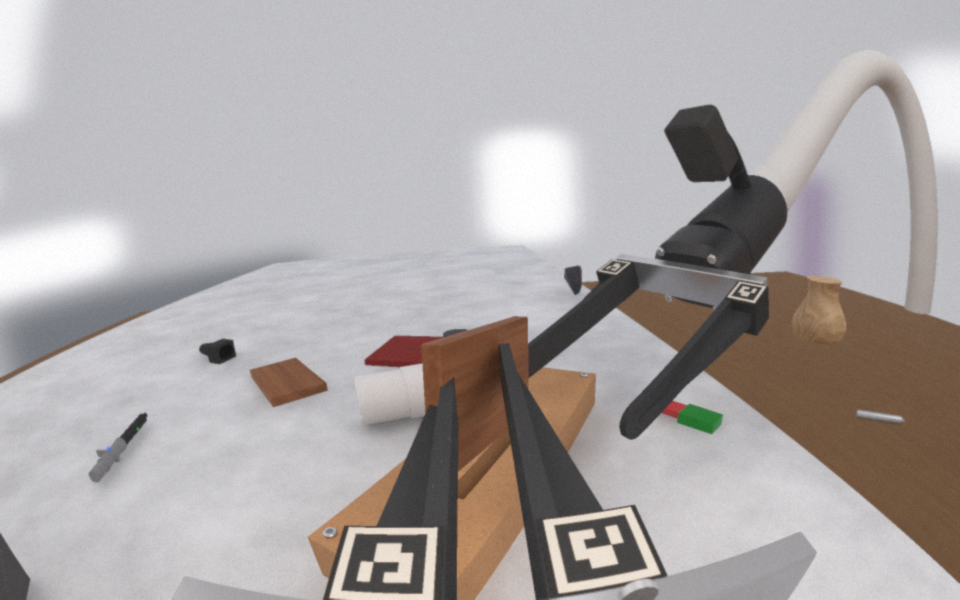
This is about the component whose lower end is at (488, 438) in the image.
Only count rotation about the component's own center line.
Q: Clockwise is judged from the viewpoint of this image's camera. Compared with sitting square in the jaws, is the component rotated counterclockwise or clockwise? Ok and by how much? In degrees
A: 27° clockwise
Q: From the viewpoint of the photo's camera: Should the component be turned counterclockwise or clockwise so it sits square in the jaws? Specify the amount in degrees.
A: 27° counterclockwise
